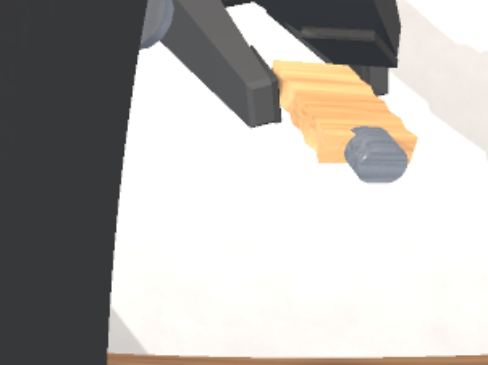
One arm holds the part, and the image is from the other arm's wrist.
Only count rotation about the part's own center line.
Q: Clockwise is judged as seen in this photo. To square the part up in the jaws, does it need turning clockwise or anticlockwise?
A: anticlockwise

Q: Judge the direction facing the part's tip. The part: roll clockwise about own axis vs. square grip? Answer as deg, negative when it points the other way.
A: +17

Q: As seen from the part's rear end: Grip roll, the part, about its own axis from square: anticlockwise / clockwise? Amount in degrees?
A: anticlockwise, 17 deg

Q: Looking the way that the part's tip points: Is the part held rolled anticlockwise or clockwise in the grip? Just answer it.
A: anticlockwise
